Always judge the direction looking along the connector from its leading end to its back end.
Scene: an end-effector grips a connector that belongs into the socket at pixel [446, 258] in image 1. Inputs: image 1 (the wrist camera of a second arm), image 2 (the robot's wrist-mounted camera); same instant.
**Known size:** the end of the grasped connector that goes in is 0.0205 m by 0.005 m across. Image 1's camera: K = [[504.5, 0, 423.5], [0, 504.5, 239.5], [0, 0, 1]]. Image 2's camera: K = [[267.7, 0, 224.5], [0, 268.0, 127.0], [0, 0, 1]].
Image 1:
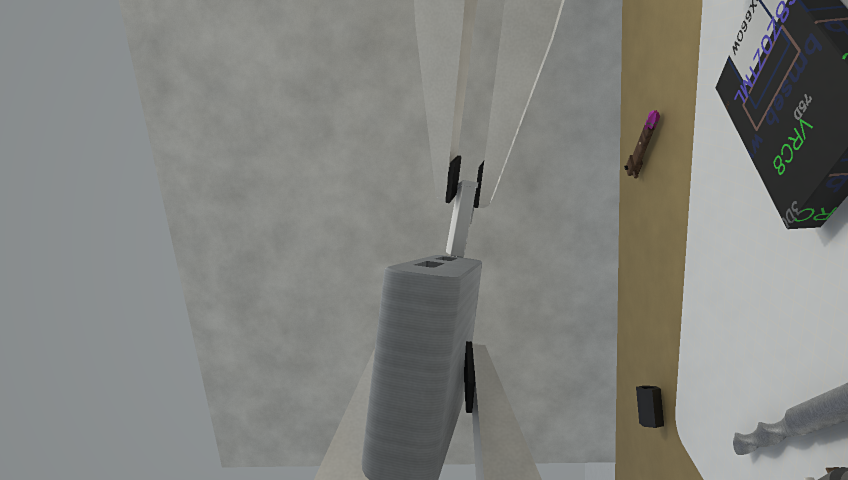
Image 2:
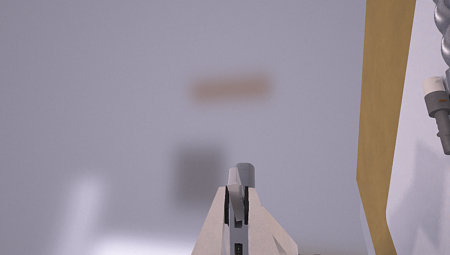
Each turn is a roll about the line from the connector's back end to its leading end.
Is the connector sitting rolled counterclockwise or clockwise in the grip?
clockwise
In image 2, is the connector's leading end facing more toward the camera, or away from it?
away
